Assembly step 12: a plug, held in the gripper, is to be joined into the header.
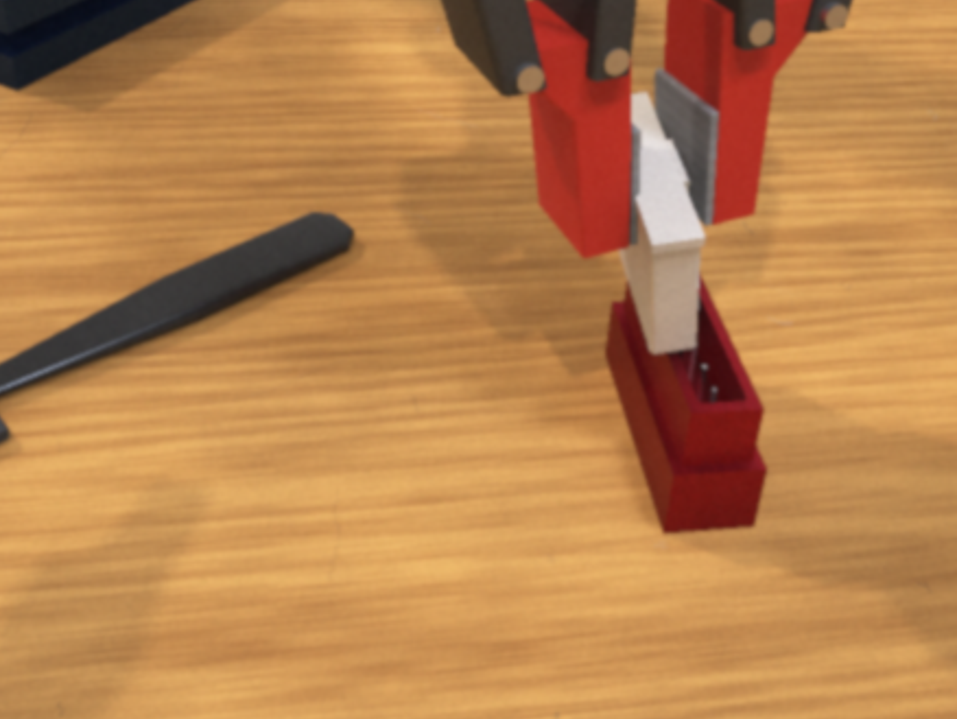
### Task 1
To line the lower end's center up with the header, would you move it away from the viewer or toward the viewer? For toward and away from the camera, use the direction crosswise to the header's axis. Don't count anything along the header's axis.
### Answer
Toward
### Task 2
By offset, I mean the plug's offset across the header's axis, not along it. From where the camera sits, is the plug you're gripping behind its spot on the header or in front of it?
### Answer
Behind
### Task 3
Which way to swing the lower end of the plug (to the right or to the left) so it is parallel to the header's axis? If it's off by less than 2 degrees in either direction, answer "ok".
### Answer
Left
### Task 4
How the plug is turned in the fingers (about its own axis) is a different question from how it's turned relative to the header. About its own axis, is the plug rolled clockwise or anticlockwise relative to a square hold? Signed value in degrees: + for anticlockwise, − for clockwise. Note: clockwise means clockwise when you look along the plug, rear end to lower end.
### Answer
-13.9
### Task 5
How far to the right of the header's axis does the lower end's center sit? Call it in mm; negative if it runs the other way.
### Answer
-10
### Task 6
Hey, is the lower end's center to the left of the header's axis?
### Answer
Yes
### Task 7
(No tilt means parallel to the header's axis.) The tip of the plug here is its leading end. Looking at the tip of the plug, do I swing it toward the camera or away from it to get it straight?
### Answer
Toward
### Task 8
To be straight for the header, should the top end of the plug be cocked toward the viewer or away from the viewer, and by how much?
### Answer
Away from the viewer, 10.3°
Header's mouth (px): (691, 327)
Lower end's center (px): (648, 274)
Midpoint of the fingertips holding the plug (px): (645, 208)
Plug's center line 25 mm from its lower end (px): (649, 178)
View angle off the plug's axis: 43.5 degrees
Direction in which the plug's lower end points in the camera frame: [0.07, 0.80, 0.60]
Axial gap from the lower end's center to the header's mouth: 5 mm
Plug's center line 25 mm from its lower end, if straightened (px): (663, 165)
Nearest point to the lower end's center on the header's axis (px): (694, 308)
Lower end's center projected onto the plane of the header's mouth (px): (645, 293)
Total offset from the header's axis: 12 mm
